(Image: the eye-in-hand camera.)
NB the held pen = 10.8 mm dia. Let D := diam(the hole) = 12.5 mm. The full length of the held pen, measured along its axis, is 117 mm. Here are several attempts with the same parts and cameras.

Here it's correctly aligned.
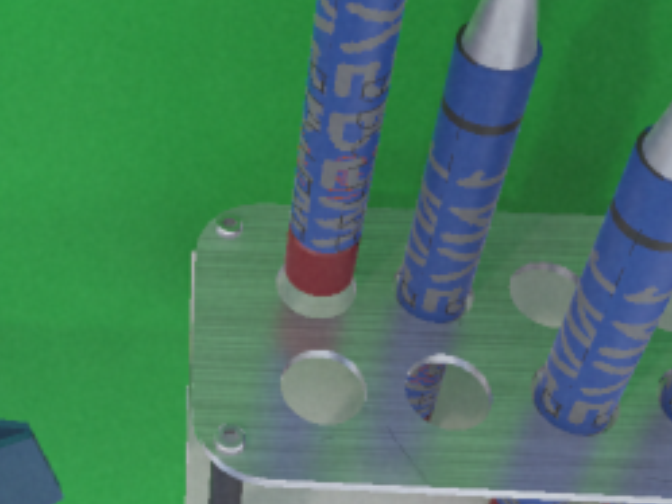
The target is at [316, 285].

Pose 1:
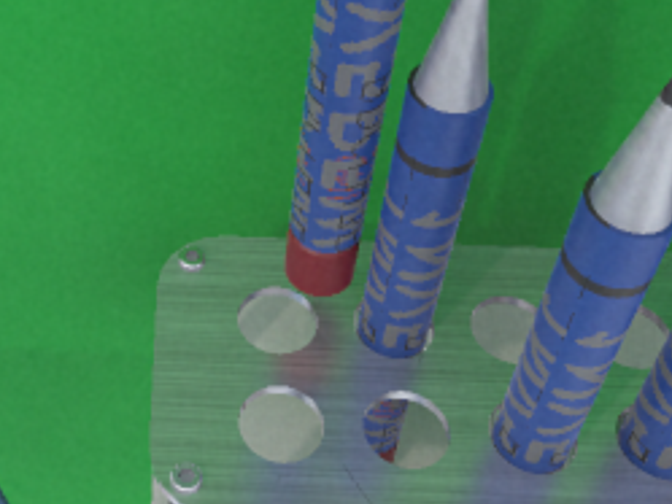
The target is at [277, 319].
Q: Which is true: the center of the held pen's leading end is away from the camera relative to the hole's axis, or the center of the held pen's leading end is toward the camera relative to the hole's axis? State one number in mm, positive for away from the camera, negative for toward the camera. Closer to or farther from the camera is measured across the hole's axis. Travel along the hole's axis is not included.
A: +5
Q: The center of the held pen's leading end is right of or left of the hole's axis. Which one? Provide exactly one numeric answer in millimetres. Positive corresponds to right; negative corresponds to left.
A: +5
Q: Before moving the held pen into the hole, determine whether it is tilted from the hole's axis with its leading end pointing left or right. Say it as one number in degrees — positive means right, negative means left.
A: 0
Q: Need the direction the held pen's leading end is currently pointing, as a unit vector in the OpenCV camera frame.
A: [0.01, 0.72, 0.69]
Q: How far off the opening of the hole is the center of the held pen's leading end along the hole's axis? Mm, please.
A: 7 mm

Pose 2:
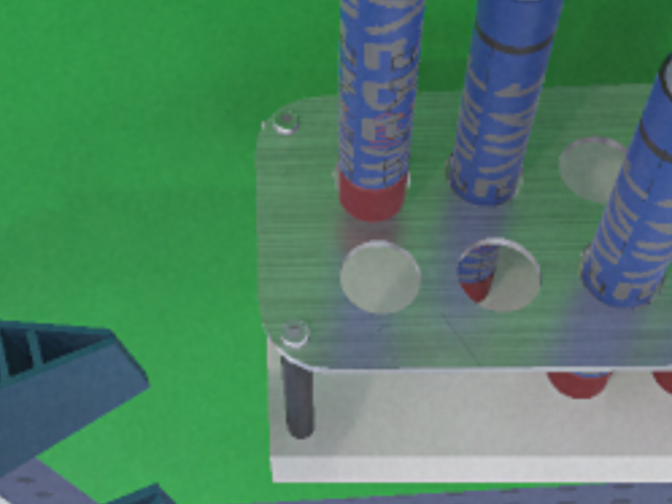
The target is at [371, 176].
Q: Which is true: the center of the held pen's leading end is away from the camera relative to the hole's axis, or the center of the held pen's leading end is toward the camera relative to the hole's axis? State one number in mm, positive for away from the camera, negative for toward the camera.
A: -4
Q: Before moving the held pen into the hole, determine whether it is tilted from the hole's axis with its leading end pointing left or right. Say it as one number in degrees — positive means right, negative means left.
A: 0
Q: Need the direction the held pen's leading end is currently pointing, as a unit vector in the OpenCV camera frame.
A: [0.14, 0.57, 0.81]
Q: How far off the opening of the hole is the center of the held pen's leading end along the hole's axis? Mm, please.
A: 2 mm

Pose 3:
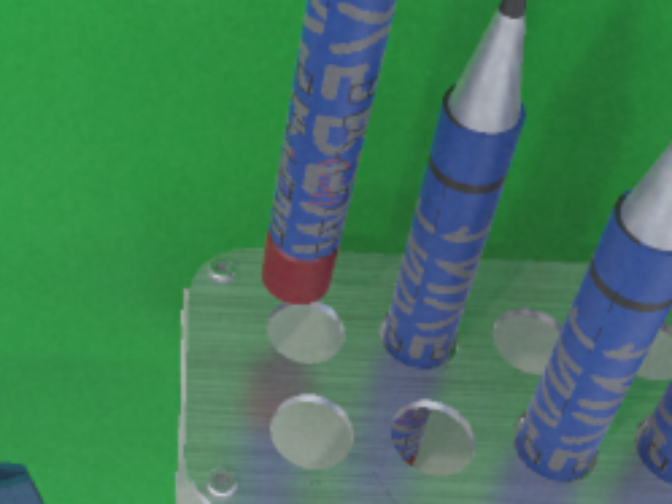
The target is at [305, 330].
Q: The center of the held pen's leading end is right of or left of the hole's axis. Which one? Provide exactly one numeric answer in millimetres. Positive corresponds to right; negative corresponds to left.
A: -3
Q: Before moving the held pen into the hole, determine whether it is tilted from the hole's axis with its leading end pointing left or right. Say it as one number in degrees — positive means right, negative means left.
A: -2
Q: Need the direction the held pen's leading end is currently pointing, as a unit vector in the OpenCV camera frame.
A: [-0.03, 0.74, 0.67]
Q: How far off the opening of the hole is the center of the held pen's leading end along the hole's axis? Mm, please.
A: 13 mm

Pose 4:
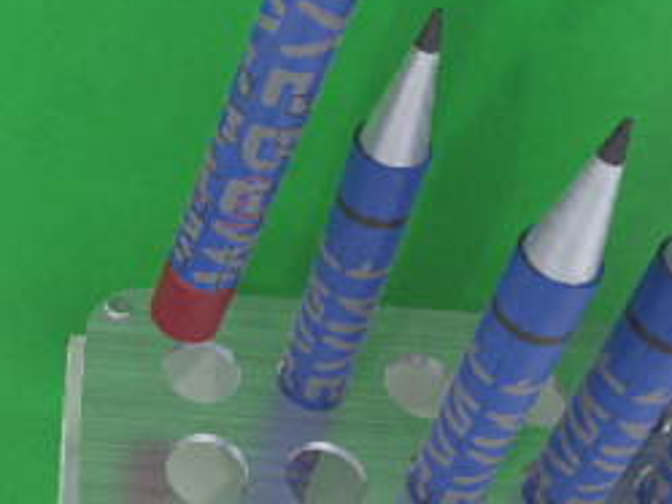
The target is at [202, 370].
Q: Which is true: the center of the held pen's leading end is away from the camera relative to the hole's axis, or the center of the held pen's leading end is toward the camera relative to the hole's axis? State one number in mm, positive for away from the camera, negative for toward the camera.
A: -7
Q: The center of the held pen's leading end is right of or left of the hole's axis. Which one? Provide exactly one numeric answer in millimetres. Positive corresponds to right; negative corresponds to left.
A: -5
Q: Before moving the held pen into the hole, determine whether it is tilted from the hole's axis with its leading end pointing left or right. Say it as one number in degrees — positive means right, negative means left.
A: -7
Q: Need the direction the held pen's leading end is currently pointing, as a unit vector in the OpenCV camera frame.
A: [-0.25, 0.80, 0.55]
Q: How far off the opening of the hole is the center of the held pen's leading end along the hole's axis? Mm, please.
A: 19 mm

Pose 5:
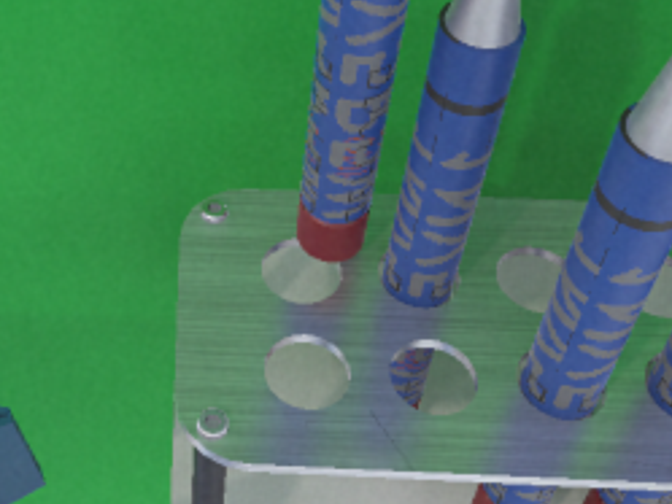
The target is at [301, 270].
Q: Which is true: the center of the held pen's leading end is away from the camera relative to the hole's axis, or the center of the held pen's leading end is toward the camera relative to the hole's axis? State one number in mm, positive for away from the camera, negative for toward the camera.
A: +7
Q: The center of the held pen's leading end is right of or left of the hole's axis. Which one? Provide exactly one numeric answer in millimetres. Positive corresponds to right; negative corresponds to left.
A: +4
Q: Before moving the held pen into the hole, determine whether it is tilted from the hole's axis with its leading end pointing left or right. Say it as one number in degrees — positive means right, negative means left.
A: +1
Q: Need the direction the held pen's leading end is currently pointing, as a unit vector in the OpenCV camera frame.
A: [0.04, 0.66, 0.75]
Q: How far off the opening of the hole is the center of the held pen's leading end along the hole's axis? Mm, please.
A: 1 mm

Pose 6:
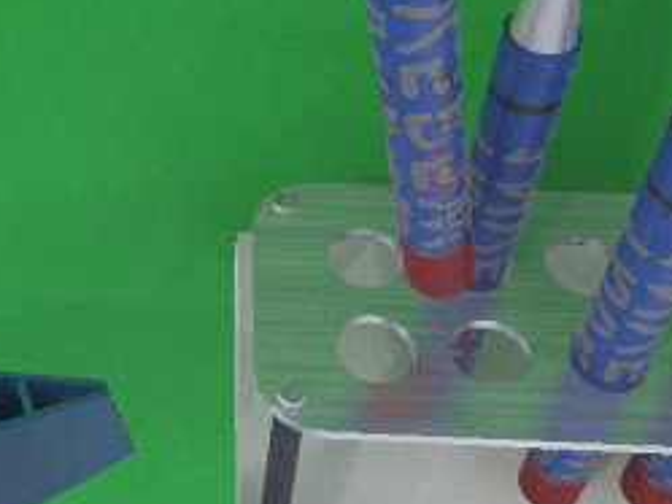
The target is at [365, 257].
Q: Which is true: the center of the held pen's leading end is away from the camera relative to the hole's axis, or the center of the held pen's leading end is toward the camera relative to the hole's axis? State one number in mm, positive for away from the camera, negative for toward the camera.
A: -11
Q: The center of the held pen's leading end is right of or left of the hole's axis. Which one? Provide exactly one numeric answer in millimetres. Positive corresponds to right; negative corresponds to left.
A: +12
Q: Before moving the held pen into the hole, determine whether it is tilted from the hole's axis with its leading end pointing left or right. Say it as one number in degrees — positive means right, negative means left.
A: +13
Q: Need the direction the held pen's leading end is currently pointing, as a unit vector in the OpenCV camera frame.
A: [0.24, 0.72, 0.65]
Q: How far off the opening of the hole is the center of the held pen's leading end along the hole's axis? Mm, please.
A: 14 mm

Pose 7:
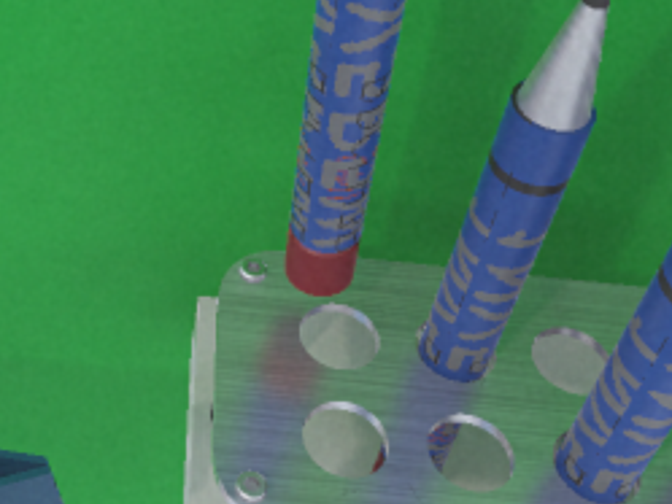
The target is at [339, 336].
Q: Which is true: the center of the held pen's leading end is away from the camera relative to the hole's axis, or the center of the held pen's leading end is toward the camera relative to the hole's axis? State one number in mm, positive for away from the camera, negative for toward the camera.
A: +4
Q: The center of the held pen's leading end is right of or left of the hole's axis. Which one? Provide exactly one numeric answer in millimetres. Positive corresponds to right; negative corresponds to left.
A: -6
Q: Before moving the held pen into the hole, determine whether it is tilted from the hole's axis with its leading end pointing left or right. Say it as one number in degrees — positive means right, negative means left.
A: +3
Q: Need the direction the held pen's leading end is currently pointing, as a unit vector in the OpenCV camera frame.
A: [0.01, 0.72, 0.69]
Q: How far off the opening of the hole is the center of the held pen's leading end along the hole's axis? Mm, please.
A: 8 mm
